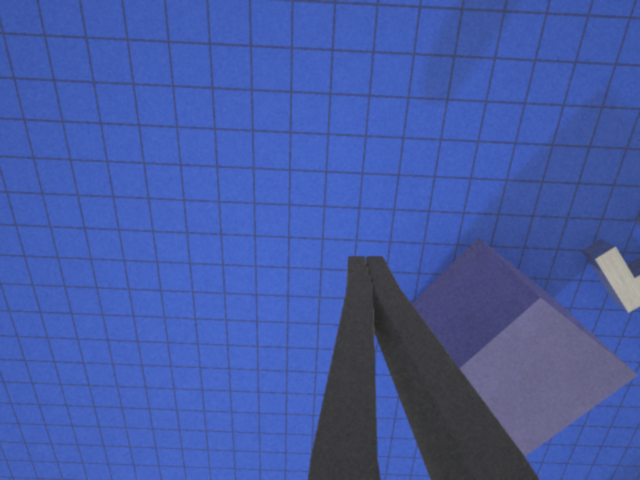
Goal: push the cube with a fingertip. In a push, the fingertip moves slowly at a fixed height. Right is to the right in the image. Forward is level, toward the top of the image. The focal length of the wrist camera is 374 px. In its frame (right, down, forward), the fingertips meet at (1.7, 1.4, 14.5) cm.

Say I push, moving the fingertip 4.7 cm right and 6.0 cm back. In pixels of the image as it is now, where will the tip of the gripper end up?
(463, 393)

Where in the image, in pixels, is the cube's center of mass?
(499, 340)

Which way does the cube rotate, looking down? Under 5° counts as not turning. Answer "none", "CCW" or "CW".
CCW

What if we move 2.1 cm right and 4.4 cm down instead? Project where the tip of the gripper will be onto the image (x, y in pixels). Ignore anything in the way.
(397, 233)

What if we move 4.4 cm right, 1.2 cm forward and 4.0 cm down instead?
(450, 212)

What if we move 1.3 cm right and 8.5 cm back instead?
(384, 434)

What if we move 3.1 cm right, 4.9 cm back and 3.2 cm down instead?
(414, 331)
